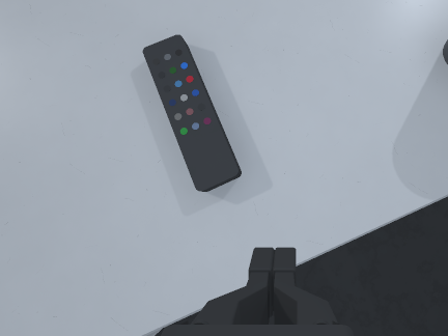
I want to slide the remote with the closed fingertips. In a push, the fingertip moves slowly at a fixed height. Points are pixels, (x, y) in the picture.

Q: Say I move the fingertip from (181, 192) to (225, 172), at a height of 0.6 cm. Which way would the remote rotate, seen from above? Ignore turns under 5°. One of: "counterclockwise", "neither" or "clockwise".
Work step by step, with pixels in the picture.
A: In the picture, it goes mostly right.
The center of mass is at (191, 110).
The push's line passes below the center of mass.
Pushing right, below the center of mass, turns it counterclockwise.
Answer: counterclockwise
